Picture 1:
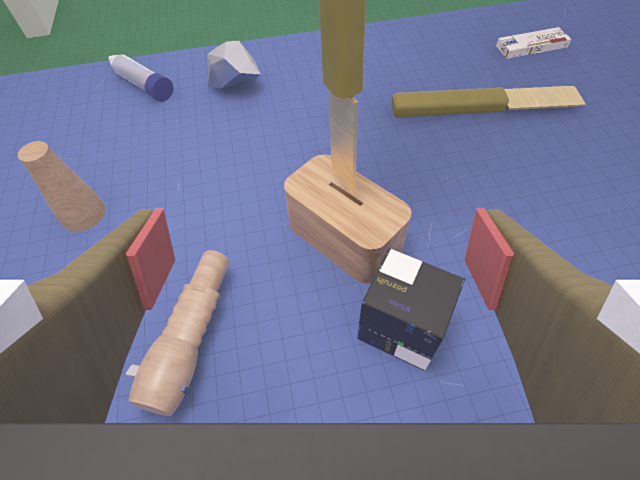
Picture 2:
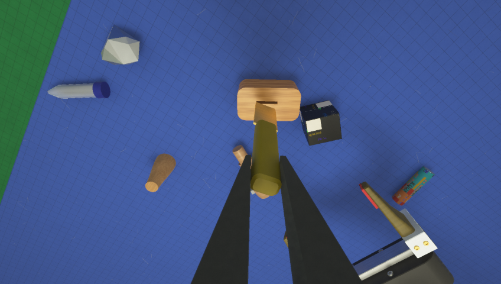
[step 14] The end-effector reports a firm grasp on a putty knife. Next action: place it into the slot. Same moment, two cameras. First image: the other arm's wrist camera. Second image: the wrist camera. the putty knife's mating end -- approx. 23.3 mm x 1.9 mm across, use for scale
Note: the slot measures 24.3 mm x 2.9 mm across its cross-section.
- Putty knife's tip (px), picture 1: (343, 181)
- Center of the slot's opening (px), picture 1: (345, 193)
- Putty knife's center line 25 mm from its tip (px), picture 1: (342, 147)
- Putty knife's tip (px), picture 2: (265, 105)
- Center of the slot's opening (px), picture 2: (266, 102)
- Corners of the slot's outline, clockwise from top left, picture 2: (256, 101), (277, 101), (277, 104), (256, 103)
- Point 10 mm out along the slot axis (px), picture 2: (267, 105)
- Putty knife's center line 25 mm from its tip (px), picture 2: (265, 113)
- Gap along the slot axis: 9.4 mm
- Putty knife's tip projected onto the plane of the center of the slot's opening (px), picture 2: (265, 103)
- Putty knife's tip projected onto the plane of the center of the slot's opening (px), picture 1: (342, 192)

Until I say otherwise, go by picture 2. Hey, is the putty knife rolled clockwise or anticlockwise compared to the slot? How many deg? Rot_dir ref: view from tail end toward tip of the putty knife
19° clockwise

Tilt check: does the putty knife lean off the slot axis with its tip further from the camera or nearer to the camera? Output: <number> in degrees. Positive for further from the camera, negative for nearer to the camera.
1

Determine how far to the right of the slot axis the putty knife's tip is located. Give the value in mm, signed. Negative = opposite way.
-2.0

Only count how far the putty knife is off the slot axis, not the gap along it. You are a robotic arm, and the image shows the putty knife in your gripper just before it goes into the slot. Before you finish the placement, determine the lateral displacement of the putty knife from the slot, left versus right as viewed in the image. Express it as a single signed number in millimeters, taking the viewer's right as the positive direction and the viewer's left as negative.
-2.0 mm

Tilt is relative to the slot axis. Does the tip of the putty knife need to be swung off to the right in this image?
No.

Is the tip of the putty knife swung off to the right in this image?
Yes.

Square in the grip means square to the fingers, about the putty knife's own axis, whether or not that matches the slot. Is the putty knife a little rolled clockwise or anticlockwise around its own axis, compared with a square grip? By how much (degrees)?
19° clockwise

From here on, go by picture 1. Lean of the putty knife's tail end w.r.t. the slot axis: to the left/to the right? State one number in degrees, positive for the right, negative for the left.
-1

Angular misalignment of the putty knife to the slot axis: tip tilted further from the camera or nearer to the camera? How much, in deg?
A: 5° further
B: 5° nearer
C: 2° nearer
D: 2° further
C

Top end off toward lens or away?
away
